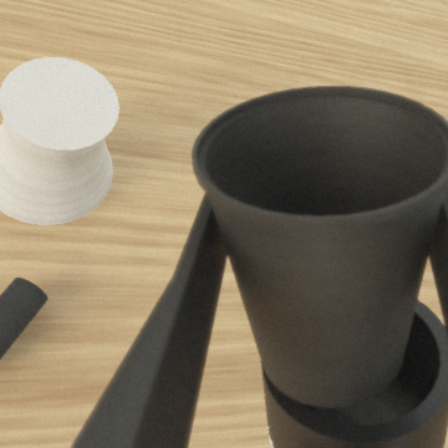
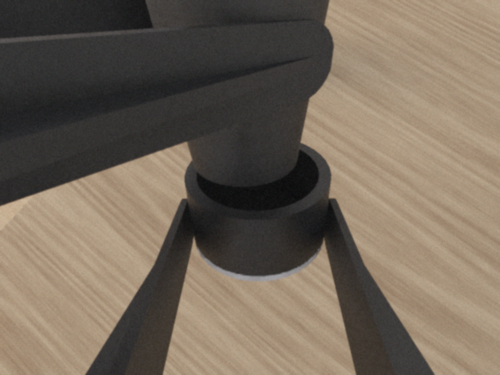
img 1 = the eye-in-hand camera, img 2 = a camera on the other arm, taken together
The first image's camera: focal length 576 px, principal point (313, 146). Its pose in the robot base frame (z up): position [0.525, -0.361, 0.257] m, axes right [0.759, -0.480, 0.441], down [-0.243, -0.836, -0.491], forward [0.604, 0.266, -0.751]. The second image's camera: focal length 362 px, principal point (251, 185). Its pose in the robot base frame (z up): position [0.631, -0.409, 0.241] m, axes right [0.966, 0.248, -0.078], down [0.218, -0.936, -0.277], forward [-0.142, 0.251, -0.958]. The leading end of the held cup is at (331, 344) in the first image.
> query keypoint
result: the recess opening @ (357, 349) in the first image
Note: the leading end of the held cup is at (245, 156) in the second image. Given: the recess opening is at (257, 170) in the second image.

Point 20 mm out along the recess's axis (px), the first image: (359, 295)
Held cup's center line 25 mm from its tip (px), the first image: (329, 272)
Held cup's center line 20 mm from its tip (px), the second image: (242, 104)
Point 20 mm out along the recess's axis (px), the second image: (256, 119)
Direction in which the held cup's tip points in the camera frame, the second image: [0.03, 0.81, 0.58]
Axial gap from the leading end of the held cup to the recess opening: 0.28 cm
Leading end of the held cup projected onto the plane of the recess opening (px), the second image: (245, 162)
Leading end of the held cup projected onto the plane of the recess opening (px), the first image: (331, 351)

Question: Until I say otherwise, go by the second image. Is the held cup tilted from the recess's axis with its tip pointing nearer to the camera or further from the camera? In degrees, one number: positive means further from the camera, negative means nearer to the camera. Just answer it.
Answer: -1

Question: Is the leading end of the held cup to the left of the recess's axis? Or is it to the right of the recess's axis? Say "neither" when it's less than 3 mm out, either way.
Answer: Left

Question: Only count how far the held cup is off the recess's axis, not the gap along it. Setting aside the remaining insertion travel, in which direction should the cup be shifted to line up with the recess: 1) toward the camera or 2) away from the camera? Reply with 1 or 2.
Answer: 1

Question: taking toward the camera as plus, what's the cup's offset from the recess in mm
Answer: -5.5 mm
